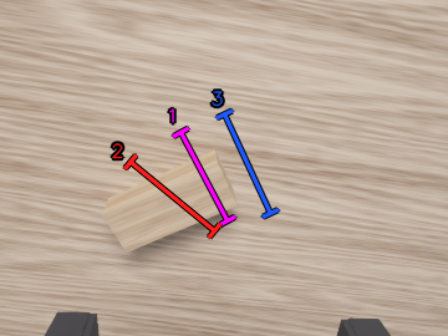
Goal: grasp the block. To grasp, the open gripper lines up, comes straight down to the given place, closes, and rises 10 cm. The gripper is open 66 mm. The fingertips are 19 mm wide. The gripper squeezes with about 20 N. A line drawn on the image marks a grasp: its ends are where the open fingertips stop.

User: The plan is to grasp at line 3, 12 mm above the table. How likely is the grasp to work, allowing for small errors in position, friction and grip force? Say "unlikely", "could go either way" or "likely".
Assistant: unlikely
